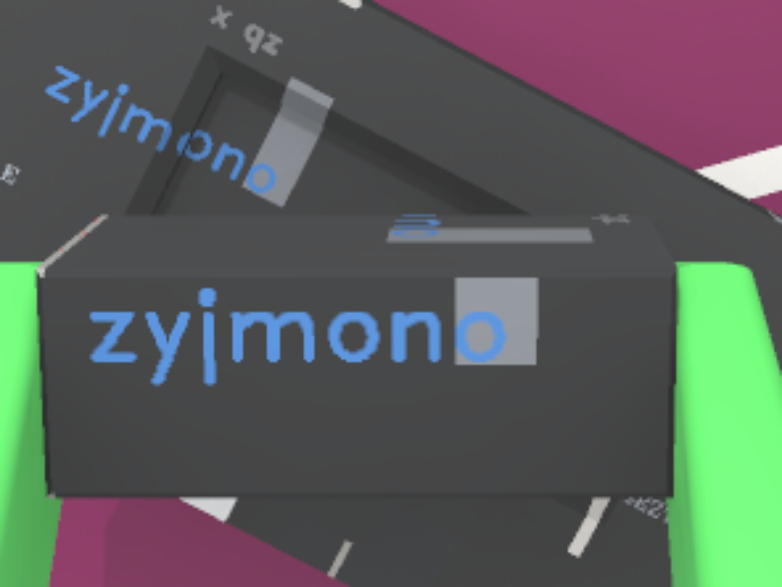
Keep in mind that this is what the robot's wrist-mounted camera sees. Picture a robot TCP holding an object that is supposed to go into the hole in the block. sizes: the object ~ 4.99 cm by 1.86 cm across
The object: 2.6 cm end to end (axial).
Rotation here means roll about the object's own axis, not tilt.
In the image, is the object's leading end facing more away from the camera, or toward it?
away
